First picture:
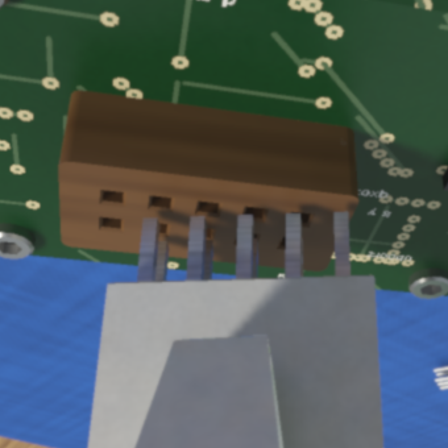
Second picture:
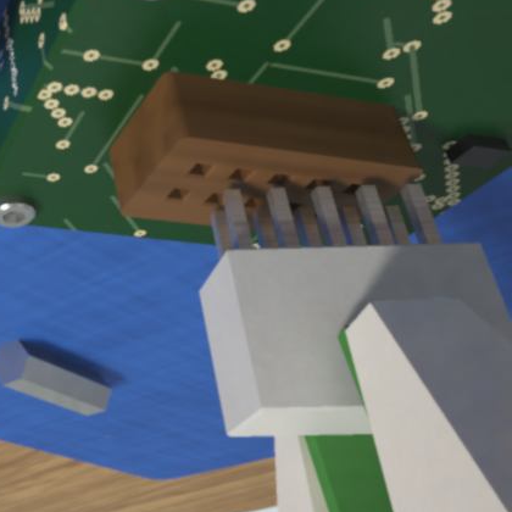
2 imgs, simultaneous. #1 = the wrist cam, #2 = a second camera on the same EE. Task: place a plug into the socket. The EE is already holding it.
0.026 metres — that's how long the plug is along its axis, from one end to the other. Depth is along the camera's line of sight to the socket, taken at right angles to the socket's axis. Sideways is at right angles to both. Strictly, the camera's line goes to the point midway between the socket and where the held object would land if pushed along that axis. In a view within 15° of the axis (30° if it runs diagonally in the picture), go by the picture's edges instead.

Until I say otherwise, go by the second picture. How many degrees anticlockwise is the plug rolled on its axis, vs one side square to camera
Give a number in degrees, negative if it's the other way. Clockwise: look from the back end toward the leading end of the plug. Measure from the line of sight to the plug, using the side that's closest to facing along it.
-27.7

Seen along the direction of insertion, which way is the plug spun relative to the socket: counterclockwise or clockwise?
It's spun counterclockwise.

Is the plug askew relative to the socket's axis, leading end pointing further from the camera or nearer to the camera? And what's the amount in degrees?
nearer, 2.8°

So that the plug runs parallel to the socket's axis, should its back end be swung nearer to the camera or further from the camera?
nearer
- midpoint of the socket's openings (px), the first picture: (205, 222)
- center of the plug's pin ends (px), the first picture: (248, 230)
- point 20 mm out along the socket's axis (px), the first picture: (196, 391)
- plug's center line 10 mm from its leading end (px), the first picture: (246, 313)
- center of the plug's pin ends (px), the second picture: (311, 201)
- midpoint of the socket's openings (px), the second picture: (266, 193)
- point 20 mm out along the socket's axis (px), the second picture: (315, 349)
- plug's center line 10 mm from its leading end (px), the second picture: (333, 278)
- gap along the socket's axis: 1 mm
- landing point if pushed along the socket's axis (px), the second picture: (307, 190)
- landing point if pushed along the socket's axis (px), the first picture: (248, 219)
